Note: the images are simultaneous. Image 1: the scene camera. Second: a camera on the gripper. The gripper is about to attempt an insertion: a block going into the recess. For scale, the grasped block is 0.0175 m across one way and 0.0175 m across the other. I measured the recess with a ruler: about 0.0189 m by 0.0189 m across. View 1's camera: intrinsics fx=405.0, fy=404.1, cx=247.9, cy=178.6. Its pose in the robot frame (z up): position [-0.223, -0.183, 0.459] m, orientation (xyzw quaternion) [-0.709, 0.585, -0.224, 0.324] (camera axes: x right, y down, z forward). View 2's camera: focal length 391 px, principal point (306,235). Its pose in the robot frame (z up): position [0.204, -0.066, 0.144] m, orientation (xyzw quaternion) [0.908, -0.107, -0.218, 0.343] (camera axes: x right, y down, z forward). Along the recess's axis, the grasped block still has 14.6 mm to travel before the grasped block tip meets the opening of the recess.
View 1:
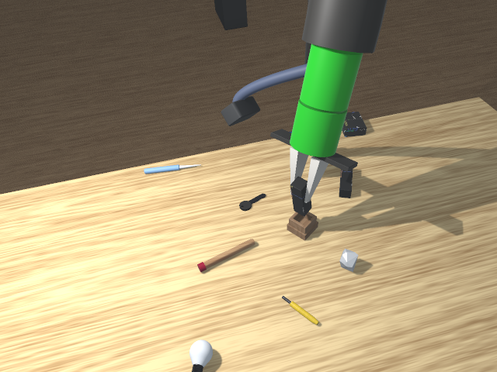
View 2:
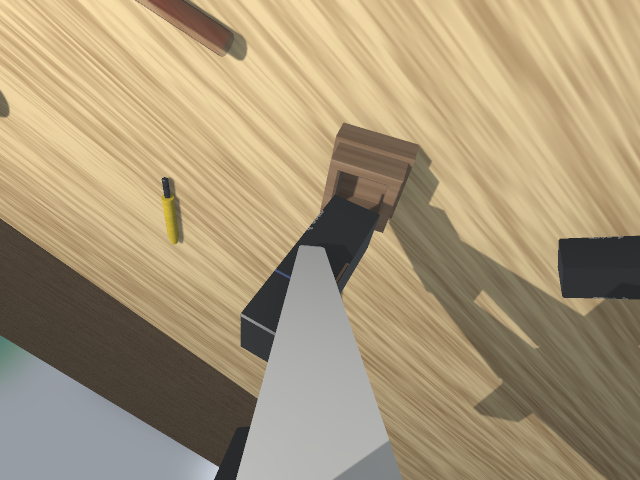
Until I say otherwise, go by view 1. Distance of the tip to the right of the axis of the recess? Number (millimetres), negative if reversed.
-0.4
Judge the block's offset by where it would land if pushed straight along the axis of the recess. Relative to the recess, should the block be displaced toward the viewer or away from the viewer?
Toward the viewer
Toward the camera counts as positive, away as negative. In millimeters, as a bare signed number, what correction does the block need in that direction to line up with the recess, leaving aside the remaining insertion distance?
1.5
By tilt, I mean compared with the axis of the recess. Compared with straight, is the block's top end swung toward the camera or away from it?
The top end is swung toward the camera.
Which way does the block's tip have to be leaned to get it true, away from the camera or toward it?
Toward
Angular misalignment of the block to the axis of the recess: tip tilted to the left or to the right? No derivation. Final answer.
right
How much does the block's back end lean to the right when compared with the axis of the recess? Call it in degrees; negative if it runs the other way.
-6
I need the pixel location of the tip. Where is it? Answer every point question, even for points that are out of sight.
(302,209)
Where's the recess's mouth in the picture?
(302,217)
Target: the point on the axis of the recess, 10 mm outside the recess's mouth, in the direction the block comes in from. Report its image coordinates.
(303,212)
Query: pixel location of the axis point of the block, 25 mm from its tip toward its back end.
(301,198)
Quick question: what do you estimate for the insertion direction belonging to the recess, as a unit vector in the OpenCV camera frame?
[0.06, 0.72, 0.69]
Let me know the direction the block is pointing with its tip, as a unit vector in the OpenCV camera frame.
[0.18, 0.63, 0.76]
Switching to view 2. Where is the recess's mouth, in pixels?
(358,198)
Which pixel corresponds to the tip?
(352,221)
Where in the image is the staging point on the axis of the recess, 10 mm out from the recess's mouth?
(351,214)
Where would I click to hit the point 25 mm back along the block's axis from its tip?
(322,265)
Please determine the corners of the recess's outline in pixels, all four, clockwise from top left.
(339,172), (387,187), (375,222), (331,208)
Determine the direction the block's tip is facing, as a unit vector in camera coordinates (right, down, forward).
[0.47, -0.60, 0.65]
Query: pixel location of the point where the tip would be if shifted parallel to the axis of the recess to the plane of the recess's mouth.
(361,197)
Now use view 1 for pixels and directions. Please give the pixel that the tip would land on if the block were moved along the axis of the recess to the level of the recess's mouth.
(302,216)
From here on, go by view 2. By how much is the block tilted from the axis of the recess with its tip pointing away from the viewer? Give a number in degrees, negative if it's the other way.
0
